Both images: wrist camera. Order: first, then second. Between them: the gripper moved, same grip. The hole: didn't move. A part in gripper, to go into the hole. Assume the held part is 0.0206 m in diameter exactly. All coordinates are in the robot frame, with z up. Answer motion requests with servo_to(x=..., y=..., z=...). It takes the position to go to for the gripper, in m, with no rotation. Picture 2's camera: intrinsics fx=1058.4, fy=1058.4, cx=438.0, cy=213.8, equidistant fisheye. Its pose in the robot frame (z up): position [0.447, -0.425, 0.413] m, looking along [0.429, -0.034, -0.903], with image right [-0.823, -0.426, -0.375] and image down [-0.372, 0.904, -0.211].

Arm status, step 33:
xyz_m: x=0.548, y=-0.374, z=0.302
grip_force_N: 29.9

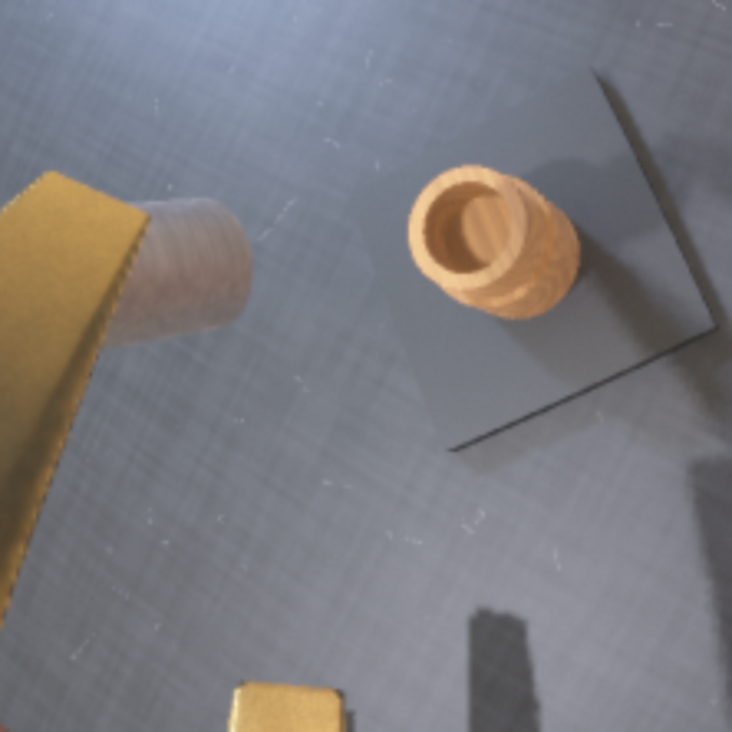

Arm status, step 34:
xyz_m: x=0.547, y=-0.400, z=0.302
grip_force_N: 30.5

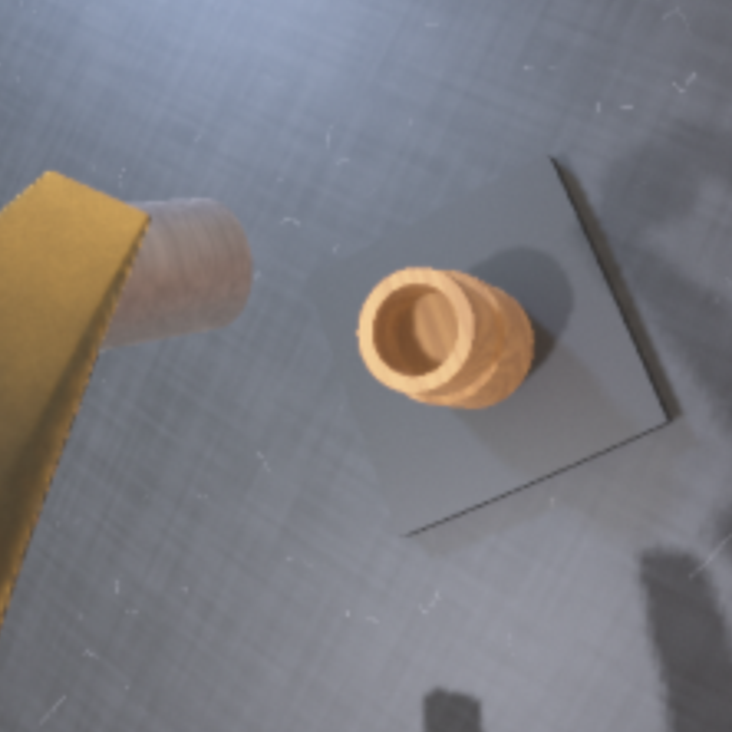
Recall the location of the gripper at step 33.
x=0.548, y=-0.374, z=0.302
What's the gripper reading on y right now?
-0.400
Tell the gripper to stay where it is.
servo_to(x=0.547, y=-0.400, z=0.302)
